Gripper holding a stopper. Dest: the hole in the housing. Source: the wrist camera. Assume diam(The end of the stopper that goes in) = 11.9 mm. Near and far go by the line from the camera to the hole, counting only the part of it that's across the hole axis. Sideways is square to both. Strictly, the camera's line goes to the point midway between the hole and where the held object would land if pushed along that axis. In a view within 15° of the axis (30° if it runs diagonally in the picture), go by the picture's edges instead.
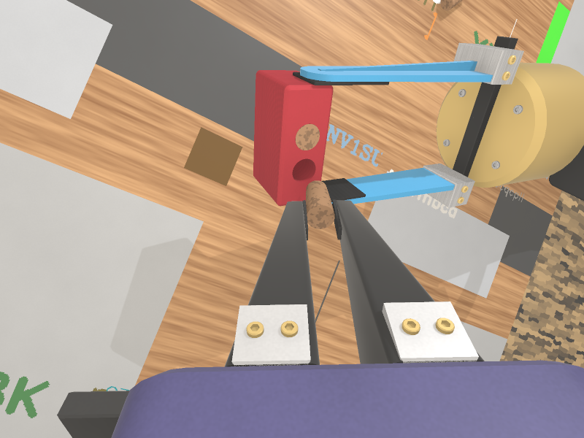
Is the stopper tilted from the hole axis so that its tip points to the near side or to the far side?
Far side

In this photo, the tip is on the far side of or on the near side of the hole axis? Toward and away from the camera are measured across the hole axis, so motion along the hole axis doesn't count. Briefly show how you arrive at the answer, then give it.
Tip at (316, 189), hole at (304, 171)
Gap along the axis ≈ 3.4 mm
Pushed straight in, it lands at (313, 186)
Its miss has a component of 17.3 px to the far side
Scale that way ≈ 1.59 px/mm
Offset = 17.3 / 1.59 = 10.9 mm
Answer: Far side
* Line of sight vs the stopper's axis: 29 degrees
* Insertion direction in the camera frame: [-0.42, -0.50, 0.76]
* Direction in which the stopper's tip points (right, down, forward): [-0.02, -0.55, 0.83]
